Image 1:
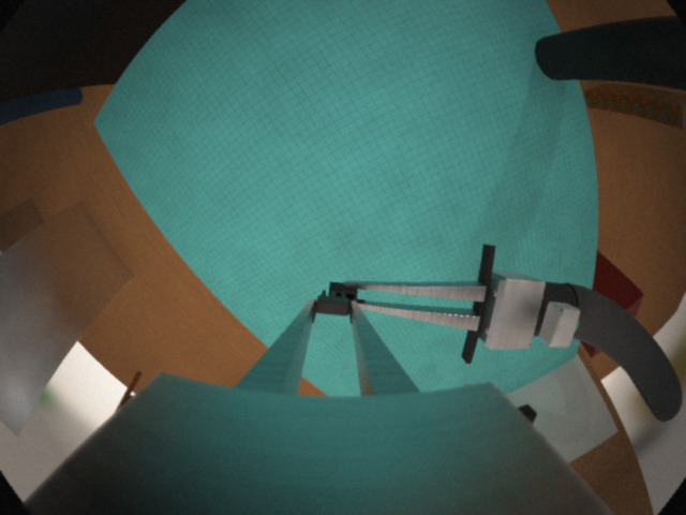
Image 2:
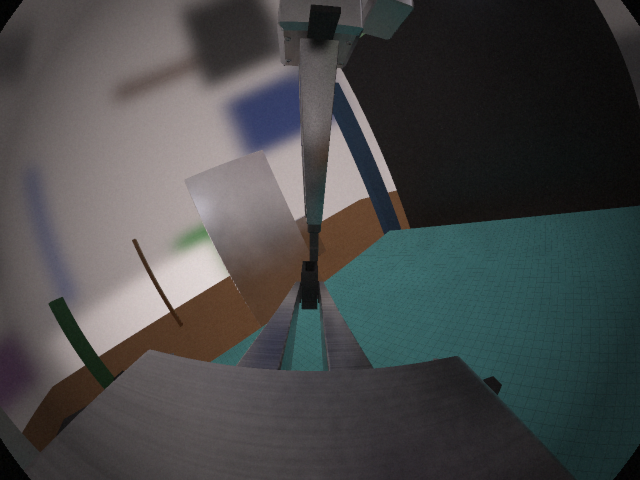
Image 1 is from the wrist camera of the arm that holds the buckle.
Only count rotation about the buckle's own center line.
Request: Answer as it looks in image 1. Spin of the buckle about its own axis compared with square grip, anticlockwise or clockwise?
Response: Clockwise
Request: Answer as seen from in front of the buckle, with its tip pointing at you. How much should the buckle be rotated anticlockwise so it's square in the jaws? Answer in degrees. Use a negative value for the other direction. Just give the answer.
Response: -5.1
